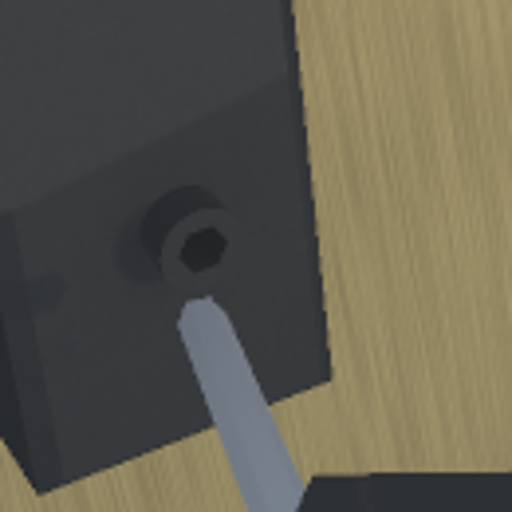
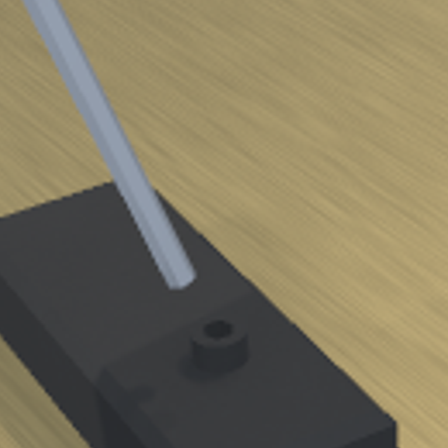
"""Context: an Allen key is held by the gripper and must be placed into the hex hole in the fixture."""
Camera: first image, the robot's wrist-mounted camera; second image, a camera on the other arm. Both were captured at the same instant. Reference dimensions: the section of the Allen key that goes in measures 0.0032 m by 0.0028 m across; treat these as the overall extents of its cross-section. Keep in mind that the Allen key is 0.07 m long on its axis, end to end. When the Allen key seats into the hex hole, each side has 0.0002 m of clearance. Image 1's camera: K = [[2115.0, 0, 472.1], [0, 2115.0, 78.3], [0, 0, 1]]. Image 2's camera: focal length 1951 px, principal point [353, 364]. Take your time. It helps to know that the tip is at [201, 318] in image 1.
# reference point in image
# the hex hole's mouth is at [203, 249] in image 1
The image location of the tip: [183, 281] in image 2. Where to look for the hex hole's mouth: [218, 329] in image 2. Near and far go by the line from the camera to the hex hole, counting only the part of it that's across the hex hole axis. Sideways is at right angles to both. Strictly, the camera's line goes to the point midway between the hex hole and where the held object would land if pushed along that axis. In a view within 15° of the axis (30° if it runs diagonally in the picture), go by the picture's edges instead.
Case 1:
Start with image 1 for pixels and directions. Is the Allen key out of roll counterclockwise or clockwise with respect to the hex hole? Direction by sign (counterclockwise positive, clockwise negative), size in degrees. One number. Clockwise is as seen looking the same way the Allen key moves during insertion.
-1
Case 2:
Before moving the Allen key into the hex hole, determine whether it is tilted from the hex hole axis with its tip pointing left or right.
right
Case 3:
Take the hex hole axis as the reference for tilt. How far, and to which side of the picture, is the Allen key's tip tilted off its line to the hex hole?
6° to the right
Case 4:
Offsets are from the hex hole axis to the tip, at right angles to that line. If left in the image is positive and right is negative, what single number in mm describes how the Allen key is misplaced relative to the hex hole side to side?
+3 mm
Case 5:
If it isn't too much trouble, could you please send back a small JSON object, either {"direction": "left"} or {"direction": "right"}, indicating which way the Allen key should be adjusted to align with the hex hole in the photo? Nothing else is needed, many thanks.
{"direction": "right"}
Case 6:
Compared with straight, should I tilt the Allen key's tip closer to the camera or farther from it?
Closer to the camera.
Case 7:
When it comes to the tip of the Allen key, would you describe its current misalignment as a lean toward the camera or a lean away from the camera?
Away
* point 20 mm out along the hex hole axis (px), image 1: [336, 400]
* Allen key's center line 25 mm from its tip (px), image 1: [263, 468]
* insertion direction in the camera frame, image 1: [-0.51, -0.40, 0.76]
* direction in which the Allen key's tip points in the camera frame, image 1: [-0.25, -0.22, 0.94]
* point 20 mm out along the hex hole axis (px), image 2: [202, 170]
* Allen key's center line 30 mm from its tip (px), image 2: [56, 32]
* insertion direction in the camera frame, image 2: [0.04, 0.81, 0.59]
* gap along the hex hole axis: 8 mm
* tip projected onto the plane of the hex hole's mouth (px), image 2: [189, 339]
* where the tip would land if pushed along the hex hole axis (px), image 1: [156, 264]
